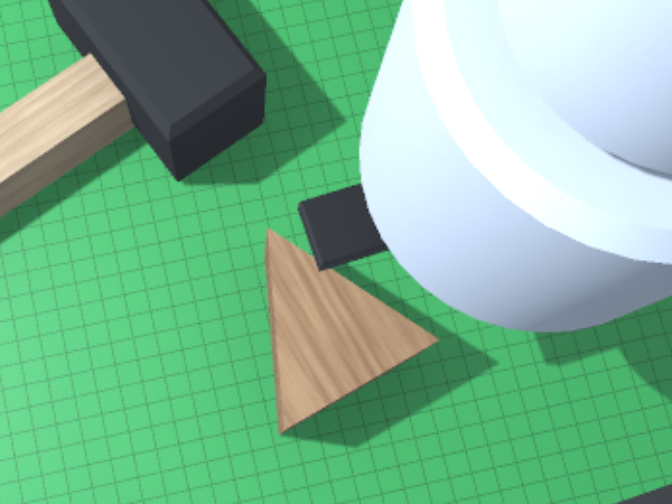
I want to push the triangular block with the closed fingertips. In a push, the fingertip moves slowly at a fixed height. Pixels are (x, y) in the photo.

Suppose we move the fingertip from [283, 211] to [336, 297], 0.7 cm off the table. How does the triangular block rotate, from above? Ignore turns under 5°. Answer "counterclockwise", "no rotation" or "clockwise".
no rotation
